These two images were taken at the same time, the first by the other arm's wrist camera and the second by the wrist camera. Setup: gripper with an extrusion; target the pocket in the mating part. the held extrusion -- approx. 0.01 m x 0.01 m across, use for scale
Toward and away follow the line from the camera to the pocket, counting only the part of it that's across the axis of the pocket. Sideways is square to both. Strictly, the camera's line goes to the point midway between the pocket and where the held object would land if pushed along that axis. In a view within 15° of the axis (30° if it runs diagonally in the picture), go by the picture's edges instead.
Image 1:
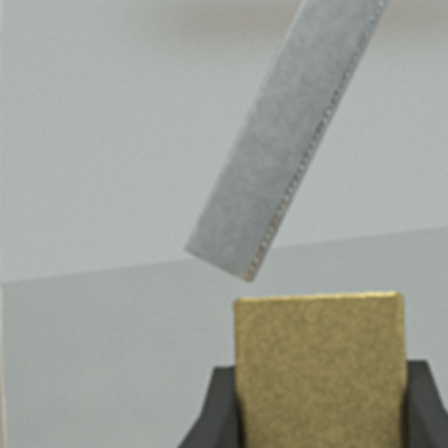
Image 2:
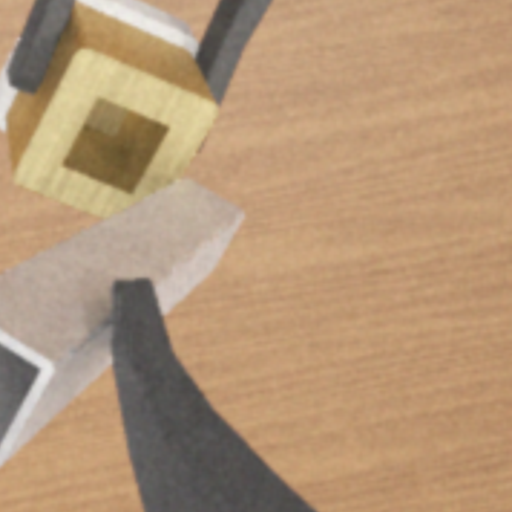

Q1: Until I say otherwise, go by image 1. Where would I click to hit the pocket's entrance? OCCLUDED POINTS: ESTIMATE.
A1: (317, 302)

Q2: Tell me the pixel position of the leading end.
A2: (219, 266)

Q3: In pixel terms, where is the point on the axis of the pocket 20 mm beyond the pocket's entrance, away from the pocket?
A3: (312, 159)

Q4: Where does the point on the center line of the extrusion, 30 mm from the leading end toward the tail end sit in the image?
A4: (312, 72)

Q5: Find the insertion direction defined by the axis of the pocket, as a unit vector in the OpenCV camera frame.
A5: [0.04, 1.00, -0.02]

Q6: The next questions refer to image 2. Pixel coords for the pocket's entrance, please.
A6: (115, 146)

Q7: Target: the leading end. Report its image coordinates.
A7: (197, 224)

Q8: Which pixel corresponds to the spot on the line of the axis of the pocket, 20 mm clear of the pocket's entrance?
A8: (136, 213)

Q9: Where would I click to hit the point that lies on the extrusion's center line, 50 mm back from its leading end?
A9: (103, 291)

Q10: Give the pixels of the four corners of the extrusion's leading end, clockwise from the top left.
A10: (183, 175), (246, 212), (210, 274), (148, 237)

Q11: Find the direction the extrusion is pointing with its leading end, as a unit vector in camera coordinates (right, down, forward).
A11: [0.34, -0.18, 0.92]

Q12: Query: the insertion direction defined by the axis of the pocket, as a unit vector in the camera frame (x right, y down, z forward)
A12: [-0.05, -0.50, 0.86]

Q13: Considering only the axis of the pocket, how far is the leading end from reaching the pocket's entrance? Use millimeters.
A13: 6.1 mm

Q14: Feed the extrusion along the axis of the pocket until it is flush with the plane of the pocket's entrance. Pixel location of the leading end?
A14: (189, 204)

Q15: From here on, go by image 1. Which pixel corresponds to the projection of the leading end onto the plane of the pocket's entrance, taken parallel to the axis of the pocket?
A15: (221, 309)

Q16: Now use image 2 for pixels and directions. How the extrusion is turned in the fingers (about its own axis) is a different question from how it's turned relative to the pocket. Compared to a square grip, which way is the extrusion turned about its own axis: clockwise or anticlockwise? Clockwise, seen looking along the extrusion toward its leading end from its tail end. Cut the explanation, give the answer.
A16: clockwise

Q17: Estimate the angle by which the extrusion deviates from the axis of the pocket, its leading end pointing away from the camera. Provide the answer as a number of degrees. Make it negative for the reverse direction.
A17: 26

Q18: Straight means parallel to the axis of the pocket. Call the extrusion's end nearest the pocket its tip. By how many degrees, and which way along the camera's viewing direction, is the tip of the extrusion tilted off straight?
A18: 26° away from the camera

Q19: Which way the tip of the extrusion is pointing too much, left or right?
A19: It points too much to the right.

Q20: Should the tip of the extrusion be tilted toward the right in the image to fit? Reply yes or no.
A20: no

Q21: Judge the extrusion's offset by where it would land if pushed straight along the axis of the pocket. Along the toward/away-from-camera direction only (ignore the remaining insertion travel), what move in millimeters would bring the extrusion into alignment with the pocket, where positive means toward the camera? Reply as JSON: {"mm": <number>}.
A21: {"mm": 12.5}

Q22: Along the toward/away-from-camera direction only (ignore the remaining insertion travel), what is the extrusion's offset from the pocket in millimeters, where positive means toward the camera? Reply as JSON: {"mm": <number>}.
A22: {"mm": -12.5}

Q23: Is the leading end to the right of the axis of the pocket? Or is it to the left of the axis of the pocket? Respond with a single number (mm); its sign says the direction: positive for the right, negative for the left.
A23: 7.0

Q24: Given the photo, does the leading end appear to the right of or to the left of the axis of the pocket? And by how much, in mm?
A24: right, 7.0 mm

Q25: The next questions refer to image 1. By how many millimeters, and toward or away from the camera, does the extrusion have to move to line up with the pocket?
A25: 4.4 mm toward the camera.

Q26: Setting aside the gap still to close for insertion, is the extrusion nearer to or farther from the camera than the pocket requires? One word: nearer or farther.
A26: farther
